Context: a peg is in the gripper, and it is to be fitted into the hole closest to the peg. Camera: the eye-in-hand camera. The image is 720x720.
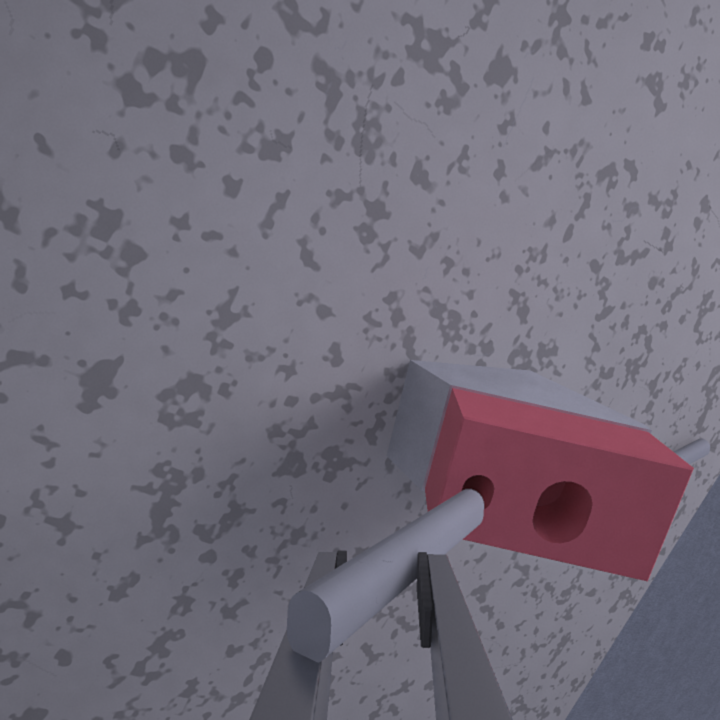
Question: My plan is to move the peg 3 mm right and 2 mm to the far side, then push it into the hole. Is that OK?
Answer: No. Swing the peg's back end 20° right and 22° to the far side, pivoting on its leading end. Turn it 13° clockwise, as seen from its back end. Then make that move, and guide it straight in.

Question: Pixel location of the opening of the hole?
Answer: (477, 493)

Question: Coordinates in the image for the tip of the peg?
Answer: (469, 508)

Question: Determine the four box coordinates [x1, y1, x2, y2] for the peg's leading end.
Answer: [455, 489, 483, 527]

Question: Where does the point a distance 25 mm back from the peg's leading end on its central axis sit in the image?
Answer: (439, 530)

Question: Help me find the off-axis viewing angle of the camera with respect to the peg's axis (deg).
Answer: 22°

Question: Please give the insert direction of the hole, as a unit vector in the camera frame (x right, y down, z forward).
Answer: [0.06, -0.24, 0.97]

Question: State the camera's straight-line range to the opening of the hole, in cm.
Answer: 17.7 cm

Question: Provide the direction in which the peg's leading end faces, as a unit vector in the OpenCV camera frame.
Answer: [0.49, 0.02, 0.87]

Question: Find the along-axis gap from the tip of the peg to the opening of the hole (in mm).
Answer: 11 mm

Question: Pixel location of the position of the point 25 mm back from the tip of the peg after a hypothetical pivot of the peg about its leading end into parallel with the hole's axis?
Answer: (483, 559)

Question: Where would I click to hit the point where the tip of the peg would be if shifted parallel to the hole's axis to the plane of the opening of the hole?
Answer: (464, 491)
